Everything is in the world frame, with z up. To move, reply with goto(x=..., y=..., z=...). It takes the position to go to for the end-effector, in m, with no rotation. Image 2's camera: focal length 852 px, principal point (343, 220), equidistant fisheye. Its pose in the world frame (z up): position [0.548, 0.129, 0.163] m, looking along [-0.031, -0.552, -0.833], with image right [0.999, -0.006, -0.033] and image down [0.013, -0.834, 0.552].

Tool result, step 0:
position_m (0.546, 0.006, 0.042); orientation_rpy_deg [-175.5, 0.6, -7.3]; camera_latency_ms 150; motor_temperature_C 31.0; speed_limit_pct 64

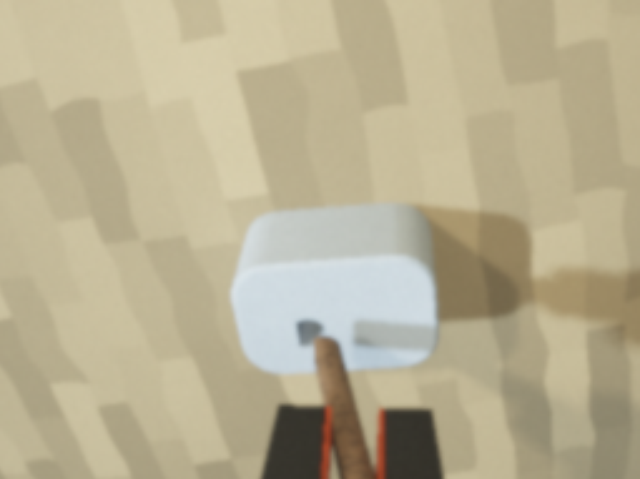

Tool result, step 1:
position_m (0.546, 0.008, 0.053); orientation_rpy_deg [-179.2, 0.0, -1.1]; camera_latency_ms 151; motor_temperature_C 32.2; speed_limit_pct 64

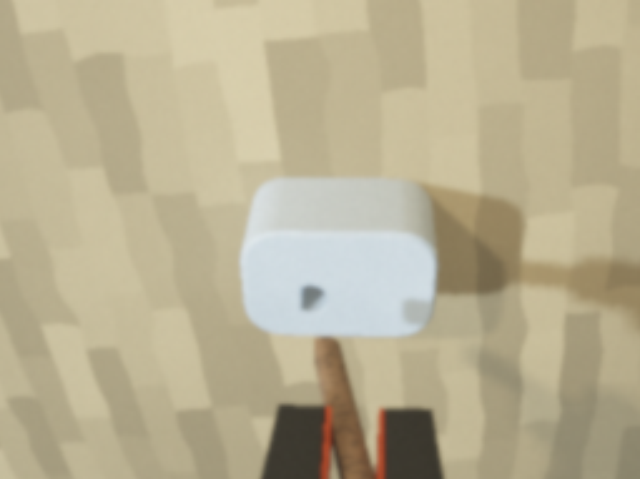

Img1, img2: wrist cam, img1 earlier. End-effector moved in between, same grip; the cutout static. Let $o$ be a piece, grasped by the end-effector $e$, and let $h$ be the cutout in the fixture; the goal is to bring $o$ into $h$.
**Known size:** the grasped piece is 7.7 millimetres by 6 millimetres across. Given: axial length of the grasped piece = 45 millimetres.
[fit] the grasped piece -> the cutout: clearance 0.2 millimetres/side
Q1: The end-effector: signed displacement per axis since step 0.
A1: (0.000, 0.002, 0.011)
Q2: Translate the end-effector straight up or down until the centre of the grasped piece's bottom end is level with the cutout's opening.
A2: goto(x=0.546, y=0.008, z=0.034)
